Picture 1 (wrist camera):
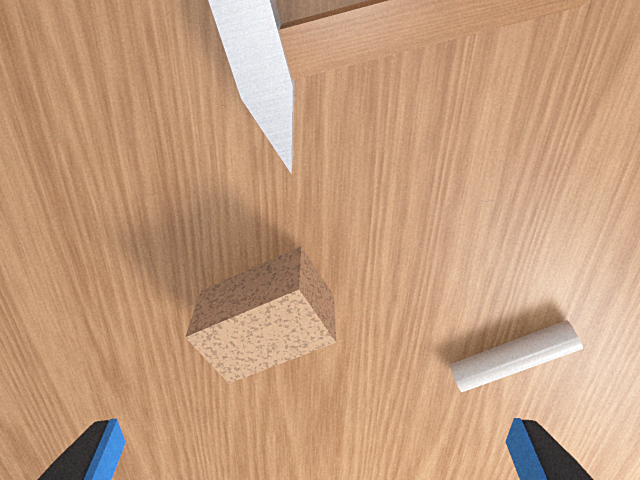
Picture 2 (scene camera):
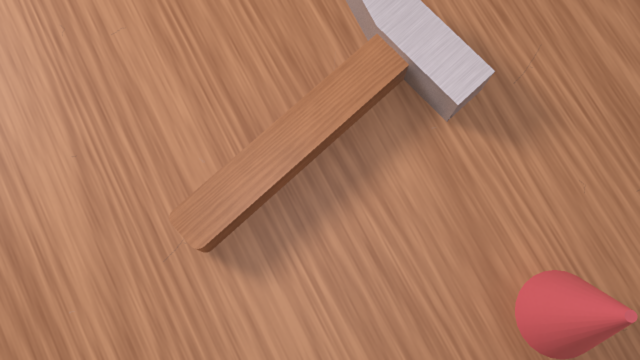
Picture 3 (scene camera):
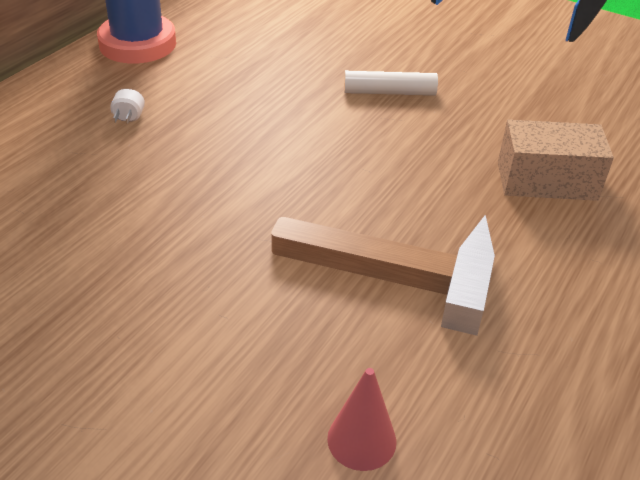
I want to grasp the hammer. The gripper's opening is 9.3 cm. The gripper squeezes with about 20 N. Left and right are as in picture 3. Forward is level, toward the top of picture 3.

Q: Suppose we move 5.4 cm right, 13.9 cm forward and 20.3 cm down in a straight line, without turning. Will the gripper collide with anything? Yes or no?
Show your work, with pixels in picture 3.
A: Path of the gripper's tip: (501, 20) to (493, 144)
Height above the table: 21.2 cm to 0.9 cm
After 20.1 cm, a finger hits the box at (542, 144).
Answer: Yes
